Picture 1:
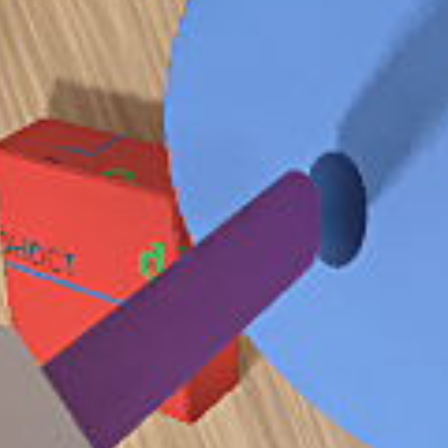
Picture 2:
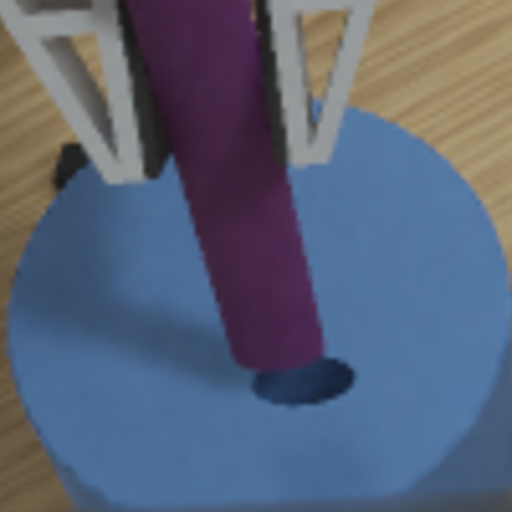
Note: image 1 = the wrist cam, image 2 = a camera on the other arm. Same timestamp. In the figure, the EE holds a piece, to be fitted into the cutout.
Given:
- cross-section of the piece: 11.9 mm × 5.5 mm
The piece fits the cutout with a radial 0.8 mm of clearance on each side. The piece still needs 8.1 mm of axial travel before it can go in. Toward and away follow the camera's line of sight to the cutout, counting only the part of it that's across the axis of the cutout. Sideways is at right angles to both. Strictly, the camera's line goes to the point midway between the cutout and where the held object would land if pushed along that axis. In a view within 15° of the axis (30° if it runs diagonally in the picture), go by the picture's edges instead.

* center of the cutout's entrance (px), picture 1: (334, 210)
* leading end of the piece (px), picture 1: (295, 223)
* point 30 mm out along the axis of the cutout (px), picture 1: (165, 345)
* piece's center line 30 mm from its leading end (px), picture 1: (119, 373)
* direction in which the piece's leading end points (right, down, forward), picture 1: [0.66, -0.31, 0.69]
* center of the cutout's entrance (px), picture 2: (303, 380)
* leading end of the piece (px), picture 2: (279, 352)
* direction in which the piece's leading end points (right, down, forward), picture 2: [0.03, 0.39, 0.92]
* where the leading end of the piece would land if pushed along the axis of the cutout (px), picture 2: (287, 382)
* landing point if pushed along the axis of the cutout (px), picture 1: (336, 191)
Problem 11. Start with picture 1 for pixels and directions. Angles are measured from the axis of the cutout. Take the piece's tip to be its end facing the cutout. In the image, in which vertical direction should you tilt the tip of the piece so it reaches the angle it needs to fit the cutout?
Down
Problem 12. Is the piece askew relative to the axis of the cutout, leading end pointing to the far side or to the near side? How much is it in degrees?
far side, 1 degree
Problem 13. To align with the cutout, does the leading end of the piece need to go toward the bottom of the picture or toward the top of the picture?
down
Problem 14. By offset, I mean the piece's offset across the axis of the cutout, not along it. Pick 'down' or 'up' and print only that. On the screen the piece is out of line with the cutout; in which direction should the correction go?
down
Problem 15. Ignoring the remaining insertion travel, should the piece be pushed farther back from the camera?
Yes.
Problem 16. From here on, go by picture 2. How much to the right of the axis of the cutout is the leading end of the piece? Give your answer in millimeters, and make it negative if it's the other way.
-2.1
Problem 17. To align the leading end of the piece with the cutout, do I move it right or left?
right
